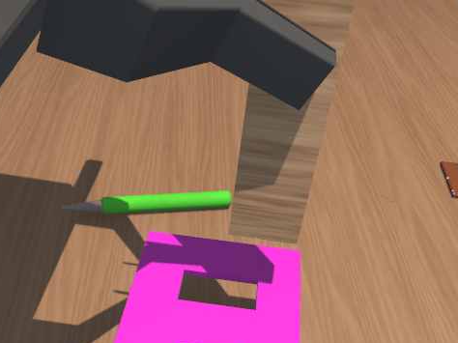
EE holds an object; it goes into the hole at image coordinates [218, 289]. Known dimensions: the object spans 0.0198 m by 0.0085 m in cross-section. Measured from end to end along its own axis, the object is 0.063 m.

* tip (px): (263, 232)
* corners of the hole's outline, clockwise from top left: (183, 269), (258, 279), (255, 310), (177, 299)
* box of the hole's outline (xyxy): [177, 269, 258, 310]
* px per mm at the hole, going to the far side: 2.4
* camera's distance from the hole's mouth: 15.1 cm
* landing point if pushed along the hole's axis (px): (254, 274)
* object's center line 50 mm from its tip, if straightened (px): (297, 57)
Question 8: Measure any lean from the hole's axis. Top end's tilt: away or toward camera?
away
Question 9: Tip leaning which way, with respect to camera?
Toward the camera.
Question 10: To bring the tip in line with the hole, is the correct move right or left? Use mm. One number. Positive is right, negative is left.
-10.5
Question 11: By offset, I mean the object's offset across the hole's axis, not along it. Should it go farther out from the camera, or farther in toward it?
Farther in toward the camera, 8.7 mm.
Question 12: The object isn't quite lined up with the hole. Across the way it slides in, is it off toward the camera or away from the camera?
away
